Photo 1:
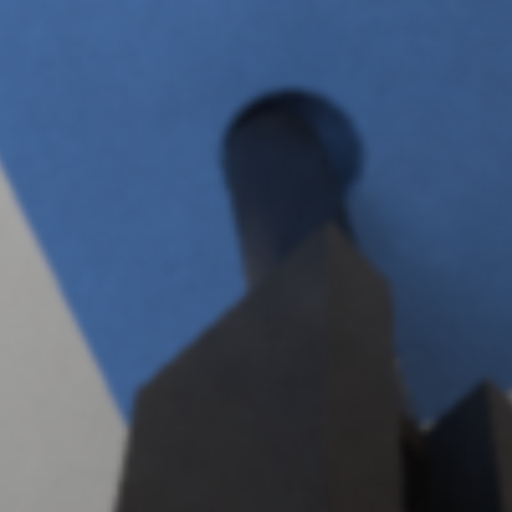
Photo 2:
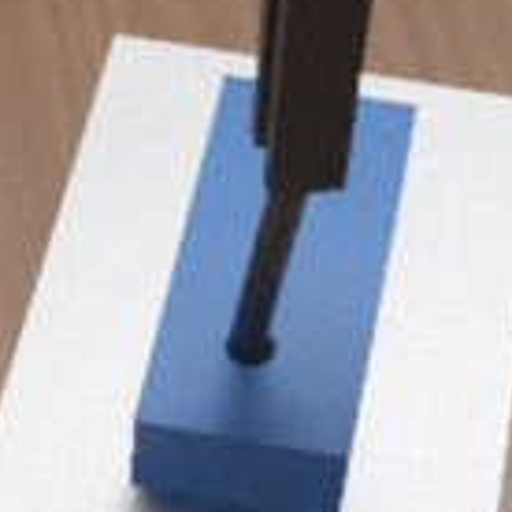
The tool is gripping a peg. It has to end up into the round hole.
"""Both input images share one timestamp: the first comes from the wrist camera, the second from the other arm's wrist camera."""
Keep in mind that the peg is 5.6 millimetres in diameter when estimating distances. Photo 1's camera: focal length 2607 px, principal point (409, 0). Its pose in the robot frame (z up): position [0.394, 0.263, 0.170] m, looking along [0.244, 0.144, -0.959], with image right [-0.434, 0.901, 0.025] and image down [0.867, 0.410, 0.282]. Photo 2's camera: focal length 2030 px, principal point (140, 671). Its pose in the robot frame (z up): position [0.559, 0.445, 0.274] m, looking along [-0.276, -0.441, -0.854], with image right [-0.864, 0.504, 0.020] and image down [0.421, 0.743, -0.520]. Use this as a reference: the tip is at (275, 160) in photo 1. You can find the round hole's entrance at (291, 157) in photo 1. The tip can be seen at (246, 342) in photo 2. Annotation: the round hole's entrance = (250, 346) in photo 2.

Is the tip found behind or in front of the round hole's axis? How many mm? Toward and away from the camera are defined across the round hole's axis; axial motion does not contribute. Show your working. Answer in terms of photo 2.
Photo 2: tip at (246, 342), round hole at (250, 346)
Photo 1: tip at (275, 160), round hole at (291, 157)
Let g be the gap along the axis, d the offset away from photo 2's camera, and s the offset to the right in photo 2
s ≈ -0.8 mm
In photo 2 it looks 0.6 mm out along the axis: 0.65 g + 0.76 d = 0.6
In photo 1 it looks 0.2 mm out along the axis: 0.34 g - 0.8 d - 0.5 s = 0.2
Solving: g = 0.4 mm, d = 0.4 mm
So: behind, 0.4 mm

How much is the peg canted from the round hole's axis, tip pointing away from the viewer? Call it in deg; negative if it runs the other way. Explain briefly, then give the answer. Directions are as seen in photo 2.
Tip at (246, 342)
20 mm back along its center line: (271, 250)
If it were straight, that would be at (255, 250)
The difference has a component of 2.0 px away from the viewer
At about 5.19 px/mm, that's 2.0 / 5.19 = 0.4 mm
Its tail end leans asin(0.4 / 20) = 1° that way, so its tip points toward the viewer
So: -1
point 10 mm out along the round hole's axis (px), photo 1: (288, 224)
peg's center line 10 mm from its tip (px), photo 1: (289, 213)
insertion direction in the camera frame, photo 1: [-0.03, -0.28, 0.96]
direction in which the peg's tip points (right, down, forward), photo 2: [-0.14, 0.52, 0.84]
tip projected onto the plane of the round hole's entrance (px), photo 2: (246, 344)
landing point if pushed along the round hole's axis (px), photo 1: (275, 157)

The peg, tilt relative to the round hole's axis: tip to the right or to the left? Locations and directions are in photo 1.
left

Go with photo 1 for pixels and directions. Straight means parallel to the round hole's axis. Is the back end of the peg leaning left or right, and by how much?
Right, 5°
